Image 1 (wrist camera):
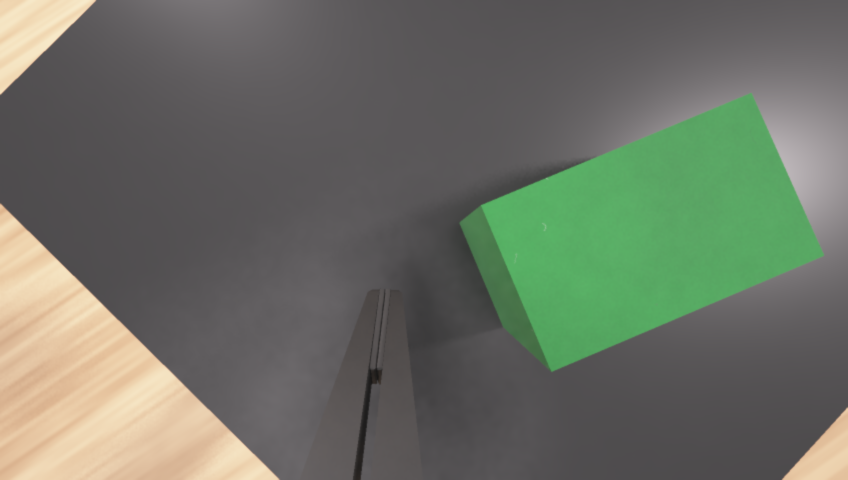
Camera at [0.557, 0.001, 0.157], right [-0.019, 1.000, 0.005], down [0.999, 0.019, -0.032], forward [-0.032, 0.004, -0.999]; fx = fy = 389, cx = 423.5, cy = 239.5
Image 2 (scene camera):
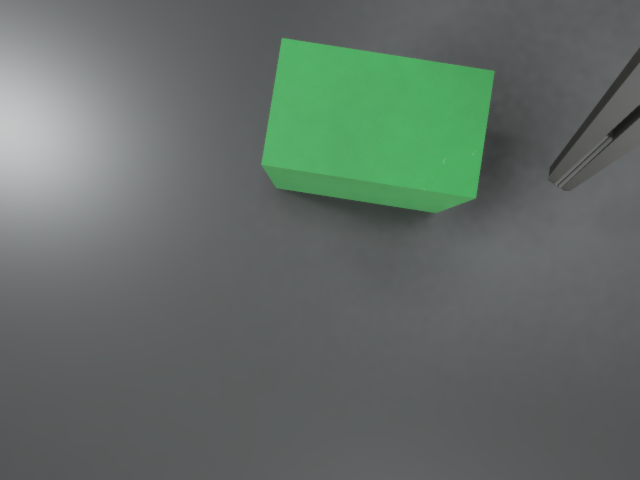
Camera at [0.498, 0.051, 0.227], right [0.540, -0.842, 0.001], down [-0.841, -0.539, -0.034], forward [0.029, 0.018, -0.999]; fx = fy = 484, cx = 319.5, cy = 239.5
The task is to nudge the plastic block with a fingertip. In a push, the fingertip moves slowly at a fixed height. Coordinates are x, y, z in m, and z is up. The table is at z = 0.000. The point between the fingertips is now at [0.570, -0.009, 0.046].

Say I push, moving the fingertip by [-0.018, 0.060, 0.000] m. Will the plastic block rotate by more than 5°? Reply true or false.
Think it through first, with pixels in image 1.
The push goes from [386, 296] to [596, 237].
In image 1, it goes mostly right.
The center of mass is at [600, 235]. Projected to the push's height, it's at [627, 232].
The push's line passes through the center of mass.
Pushing right, through the center of mass, slides it with almost no turn.
Answer: false

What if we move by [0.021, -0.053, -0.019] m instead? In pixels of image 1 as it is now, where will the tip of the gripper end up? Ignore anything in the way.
[228, 351]

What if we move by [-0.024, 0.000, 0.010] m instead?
[384, 208]

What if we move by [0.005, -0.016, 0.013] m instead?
[318, 323]

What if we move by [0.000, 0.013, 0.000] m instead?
[431, 297]
